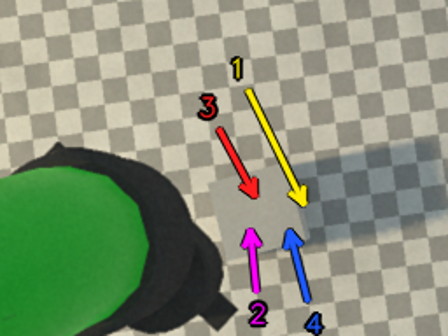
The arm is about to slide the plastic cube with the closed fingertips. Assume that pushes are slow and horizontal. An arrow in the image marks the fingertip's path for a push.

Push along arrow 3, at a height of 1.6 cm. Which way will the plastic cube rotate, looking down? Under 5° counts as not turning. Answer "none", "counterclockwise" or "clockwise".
none
